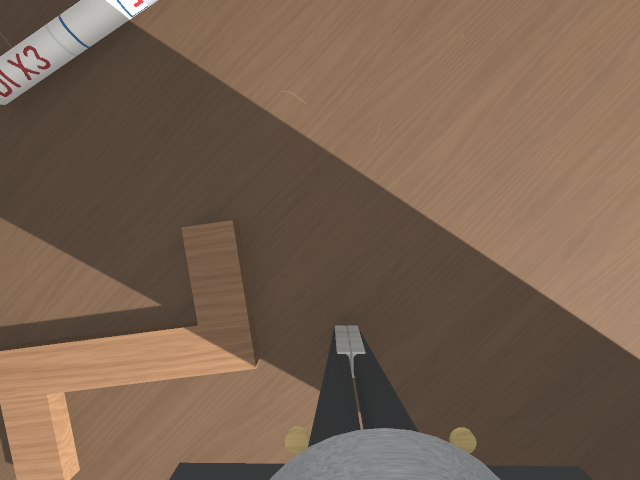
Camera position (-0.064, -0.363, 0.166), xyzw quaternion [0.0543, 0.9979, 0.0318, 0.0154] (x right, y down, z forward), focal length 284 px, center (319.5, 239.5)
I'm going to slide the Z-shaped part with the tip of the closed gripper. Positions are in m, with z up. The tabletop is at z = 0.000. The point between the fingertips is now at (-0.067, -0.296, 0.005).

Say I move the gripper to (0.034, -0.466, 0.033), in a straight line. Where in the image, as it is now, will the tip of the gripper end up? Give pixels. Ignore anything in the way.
(91, 21)

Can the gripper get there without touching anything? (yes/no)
yes
